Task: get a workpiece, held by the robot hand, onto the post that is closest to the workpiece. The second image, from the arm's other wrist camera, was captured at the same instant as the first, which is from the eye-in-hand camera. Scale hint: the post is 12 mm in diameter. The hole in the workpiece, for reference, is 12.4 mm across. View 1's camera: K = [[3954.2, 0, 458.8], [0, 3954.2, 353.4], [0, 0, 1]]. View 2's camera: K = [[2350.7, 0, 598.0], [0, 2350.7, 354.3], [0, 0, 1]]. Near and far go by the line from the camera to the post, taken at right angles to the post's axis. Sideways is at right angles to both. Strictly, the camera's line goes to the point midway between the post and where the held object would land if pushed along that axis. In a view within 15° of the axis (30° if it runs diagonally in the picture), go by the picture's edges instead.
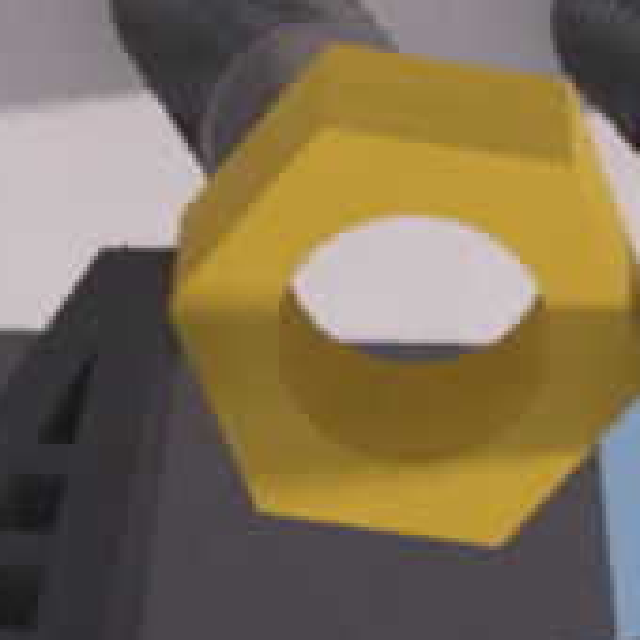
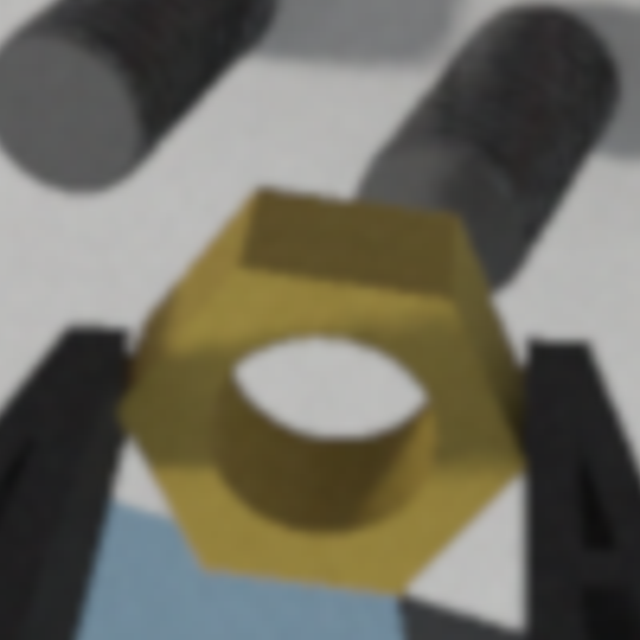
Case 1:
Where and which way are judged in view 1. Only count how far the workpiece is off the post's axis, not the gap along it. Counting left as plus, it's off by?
-1.0 mm
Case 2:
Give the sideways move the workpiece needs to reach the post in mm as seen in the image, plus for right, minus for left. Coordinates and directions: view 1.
-1.0 mm
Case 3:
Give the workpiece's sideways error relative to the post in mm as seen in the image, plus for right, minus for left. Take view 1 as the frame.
+1.0 mm
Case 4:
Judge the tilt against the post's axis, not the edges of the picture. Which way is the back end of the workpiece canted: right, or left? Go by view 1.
It's canted left.
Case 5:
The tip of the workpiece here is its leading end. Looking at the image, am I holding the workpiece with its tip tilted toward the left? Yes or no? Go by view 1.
No
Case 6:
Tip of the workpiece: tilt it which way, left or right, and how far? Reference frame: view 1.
17° to the left
